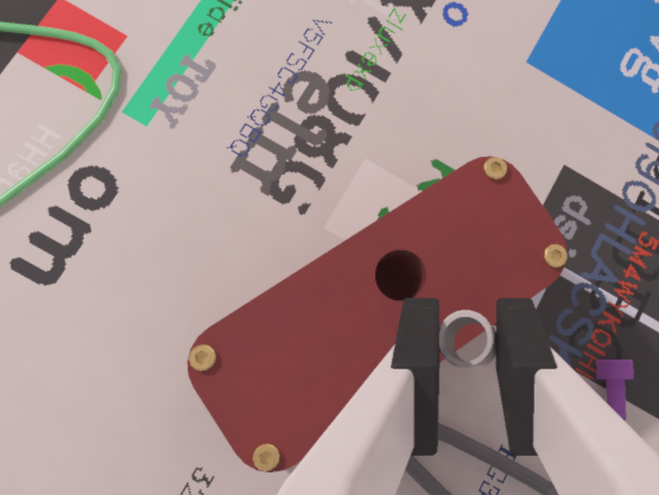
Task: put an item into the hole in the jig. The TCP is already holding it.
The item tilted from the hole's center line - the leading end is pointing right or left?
Right
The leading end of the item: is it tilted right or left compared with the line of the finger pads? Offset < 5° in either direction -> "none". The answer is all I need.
Right
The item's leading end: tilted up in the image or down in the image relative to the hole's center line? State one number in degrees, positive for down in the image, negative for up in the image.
1
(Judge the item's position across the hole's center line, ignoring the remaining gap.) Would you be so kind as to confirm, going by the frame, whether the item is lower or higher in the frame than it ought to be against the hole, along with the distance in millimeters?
Lower, 17.4 mm
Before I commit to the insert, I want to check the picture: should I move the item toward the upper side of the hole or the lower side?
Move it toward the upper side in the picture.
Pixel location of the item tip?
(473, 343)
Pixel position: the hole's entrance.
(400, 275)
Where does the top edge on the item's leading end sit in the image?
(473, 317)
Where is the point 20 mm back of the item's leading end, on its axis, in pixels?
(466, 339)
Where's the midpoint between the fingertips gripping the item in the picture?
(467, 334)
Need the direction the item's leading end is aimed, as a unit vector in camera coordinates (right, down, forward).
[0.11, 0.20, 0.97]
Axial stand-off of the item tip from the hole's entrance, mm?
Hard to tell from nearly end-on: probably 3 to 24 mm. A look from the side would settle it.
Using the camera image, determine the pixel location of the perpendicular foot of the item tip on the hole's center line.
(405, 270)
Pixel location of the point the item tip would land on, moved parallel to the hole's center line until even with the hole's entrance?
(465, 344)
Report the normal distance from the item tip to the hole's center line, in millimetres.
24.2 mm
